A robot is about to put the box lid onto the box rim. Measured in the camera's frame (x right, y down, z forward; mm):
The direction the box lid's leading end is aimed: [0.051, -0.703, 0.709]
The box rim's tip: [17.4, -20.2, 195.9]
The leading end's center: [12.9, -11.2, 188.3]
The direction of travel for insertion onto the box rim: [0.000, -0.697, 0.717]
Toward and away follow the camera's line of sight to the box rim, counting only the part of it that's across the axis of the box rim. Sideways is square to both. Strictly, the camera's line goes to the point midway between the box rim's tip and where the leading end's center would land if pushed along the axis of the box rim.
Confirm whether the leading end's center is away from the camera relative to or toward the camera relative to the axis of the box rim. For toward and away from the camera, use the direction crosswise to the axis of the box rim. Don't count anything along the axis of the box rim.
away
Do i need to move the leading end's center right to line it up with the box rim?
yes
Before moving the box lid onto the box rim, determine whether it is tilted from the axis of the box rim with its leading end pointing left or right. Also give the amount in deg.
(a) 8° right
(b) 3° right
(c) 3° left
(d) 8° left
b
